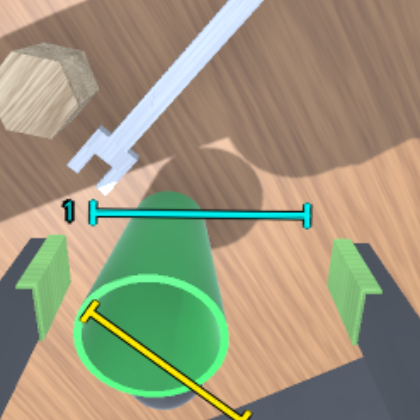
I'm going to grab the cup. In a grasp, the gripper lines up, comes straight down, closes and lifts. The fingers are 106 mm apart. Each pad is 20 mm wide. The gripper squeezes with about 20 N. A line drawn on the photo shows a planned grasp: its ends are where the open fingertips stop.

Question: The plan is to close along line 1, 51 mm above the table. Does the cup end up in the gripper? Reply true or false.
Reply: false
